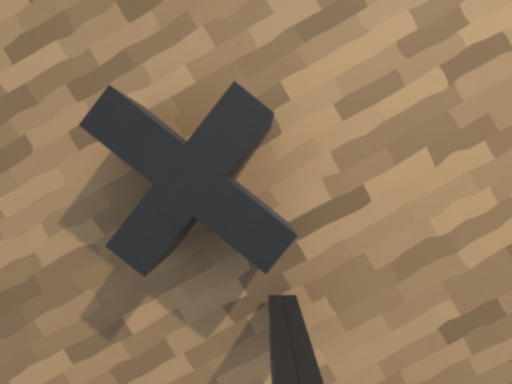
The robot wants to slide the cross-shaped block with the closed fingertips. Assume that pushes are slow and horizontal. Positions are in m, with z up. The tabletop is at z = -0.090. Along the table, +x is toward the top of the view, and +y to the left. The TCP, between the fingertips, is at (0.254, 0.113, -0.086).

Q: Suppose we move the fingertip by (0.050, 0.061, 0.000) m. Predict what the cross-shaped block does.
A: It slides, and turns clockwise by about 35° (seen from above).
